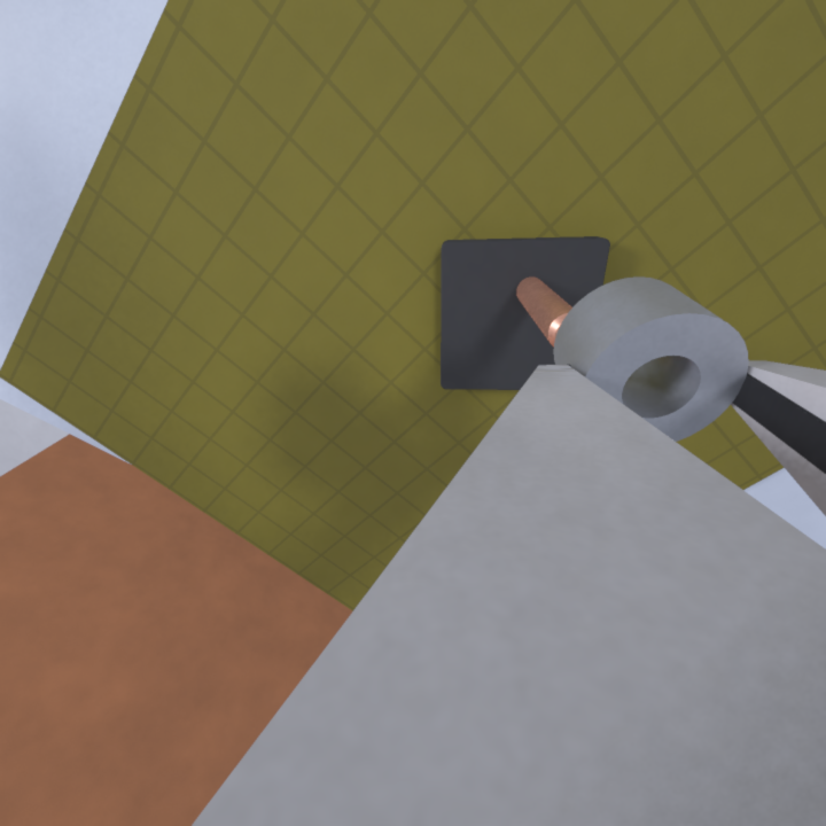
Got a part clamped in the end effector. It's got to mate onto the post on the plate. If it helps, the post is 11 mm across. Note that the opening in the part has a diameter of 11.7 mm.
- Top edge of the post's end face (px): (572, 319)
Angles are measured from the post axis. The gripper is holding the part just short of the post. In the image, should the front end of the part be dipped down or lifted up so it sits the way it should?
down
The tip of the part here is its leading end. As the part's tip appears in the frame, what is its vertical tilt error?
Tip tilted up
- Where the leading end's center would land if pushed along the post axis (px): (571, 302)
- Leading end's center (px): (618, 341)
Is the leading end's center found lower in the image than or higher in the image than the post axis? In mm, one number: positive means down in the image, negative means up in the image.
-8.7
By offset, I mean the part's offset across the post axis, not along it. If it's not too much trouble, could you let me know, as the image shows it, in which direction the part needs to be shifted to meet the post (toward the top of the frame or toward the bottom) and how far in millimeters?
Toward the bottom of the frame, 8.7 mm
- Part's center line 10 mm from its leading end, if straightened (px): (640, 358)
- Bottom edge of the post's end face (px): (567, 347)
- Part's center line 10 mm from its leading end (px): (640, 365)
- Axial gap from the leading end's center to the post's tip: 34.3 mm
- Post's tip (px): (569, 334)
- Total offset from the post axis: 8.8 mm
